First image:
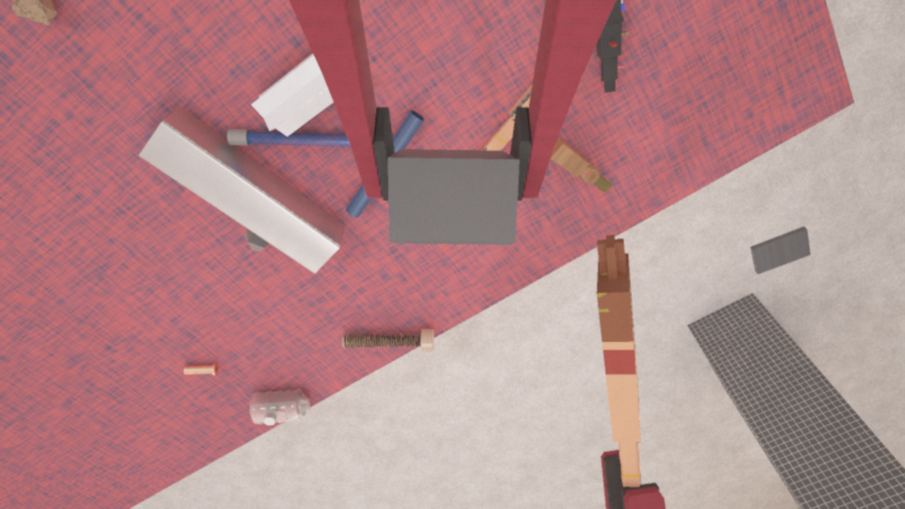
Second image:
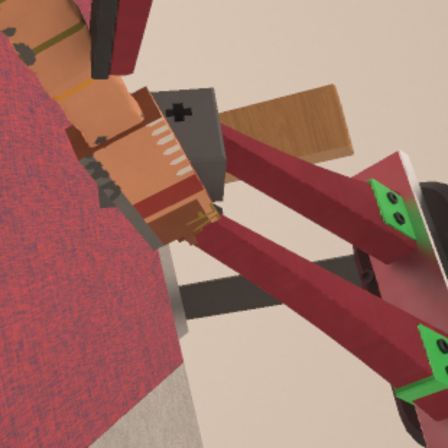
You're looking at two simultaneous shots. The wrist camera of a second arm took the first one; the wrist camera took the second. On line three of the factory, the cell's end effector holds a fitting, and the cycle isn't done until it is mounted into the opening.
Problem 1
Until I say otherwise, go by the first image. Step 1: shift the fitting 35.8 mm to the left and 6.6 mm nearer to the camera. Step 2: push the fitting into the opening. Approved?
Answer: Not yet. Tilt the fitting's tail end 11.3° to the left and 18.1° nearer to the camera, pivoting on its tip. Twist it 16.9° clockwise, as seen from its tail end. Then make that move, and guide it straight in.
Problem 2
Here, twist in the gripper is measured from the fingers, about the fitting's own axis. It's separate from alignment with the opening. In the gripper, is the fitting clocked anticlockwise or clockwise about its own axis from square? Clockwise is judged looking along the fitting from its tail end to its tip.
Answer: Anticlockwise
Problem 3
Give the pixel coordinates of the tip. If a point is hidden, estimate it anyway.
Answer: (610, 241)
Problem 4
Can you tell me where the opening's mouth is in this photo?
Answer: (434, 234)
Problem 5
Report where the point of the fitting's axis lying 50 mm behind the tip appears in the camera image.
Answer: (625, 410)
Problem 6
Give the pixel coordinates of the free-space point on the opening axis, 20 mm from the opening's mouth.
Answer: (433, 327)
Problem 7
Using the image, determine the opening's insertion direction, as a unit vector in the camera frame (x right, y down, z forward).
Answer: [0.02, -0.97, -0.24]
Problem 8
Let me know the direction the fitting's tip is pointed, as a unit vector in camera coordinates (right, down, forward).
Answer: [-0.22, -0.84, -0.49]
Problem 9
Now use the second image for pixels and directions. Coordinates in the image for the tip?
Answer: (189, 233)
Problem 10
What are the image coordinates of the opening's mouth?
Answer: (178, 112)
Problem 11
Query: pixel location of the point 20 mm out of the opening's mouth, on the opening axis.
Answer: (179, 50)
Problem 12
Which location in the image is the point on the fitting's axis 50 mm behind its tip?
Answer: (117, 131)
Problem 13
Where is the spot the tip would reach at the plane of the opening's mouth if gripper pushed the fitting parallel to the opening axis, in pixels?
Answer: (189, 236)
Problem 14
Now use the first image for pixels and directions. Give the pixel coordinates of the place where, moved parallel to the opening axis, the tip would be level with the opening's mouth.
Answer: (610, 235)
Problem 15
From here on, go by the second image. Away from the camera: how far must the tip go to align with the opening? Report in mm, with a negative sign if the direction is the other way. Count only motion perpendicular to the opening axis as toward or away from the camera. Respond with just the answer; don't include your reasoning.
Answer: 36.3
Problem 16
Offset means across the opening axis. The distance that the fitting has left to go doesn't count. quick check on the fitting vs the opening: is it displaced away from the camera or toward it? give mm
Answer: toward the camera, 36.3 mm
